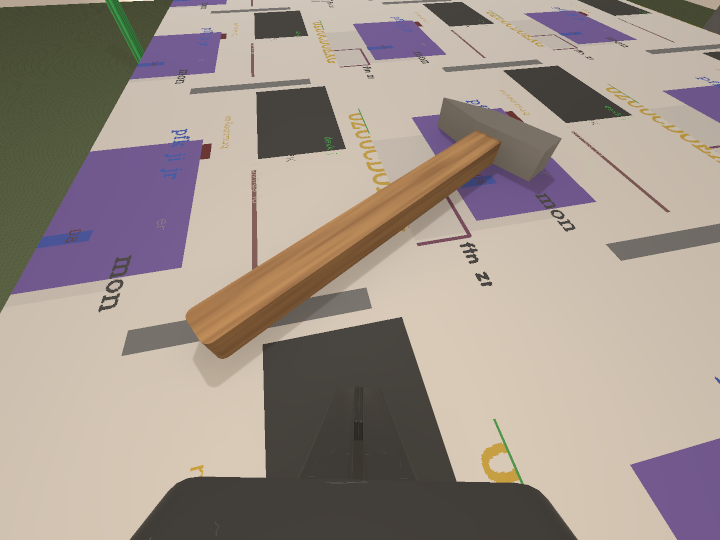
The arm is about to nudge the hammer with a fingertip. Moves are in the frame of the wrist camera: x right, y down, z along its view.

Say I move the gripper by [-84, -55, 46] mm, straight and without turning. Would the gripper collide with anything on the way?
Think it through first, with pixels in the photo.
Path of the gripper's tip: [359, 394] to [198, 251]
Height above the table: 8 mm to 2 mm
After 43 mm, a finger hits the hammer at [263, 320].
Answer: Yes
